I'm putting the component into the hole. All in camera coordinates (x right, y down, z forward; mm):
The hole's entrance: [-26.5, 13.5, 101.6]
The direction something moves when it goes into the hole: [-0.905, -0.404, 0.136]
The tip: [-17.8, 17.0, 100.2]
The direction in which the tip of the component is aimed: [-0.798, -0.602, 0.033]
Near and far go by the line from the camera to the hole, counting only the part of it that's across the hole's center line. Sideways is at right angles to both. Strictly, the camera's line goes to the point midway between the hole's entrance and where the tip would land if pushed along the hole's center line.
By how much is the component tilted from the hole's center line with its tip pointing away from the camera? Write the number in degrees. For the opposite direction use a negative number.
-9
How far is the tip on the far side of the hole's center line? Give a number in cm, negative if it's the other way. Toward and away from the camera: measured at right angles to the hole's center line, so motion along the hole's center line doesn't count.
-0.03
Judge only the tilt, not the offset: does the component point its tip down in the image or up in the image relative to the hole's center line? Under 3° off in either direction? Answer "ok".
Up
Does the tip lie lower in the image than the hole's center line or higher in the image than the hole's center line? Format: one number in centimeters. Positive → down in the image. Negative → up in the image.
-0.04
